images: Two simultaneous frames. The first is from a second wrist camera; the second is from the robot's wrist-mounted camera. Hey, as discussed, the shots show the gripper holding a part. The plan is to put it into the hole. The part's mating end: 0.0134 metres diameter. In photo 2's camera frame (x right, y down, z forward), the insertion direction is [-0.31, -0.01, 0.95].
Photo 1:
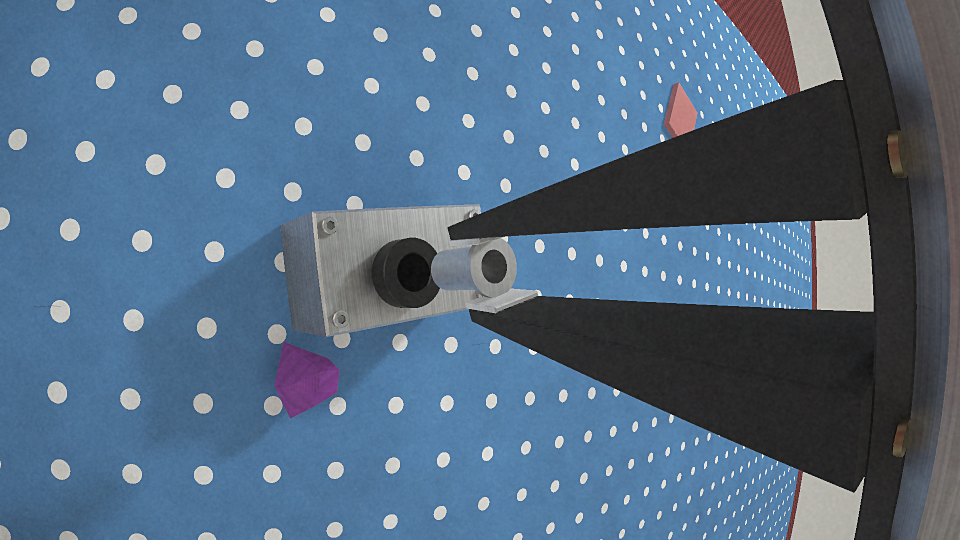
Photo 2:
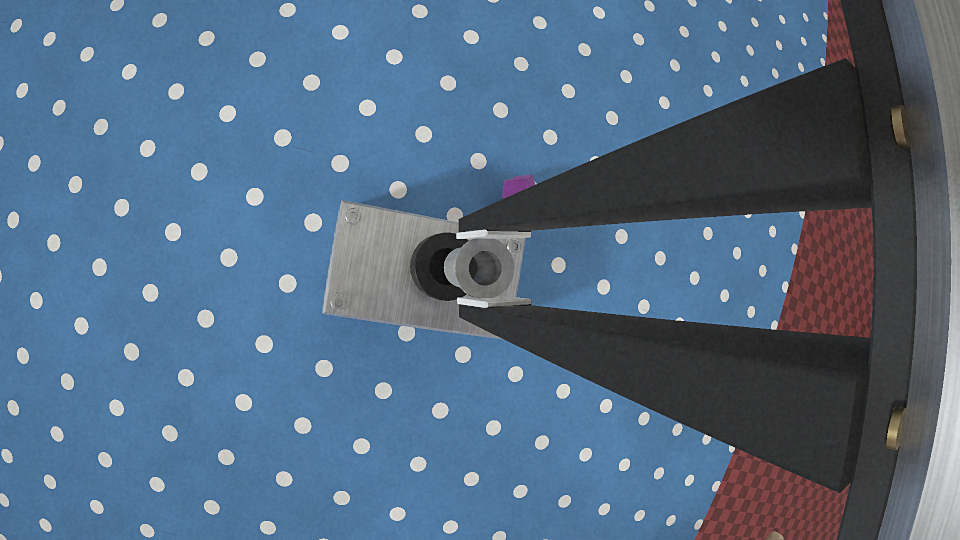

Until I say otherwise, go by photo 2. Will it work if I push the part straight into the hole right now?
Yes. It's lined up and straight, so push it straight in.
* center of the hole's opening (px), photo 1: (414, 272)
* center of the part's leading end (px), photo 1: (447, 270)
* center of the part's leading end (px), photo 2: (463, 267)
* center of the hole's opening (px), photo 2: (448, 266)
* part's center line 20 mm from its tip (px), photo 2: (481, 268)
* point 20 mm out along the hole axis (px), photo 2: (462, 267)
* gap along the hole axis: 20.4 mm
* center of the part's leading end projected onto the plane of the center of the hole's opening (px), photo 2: (448, 266)
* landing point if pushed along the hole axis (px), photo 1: (414, 272)
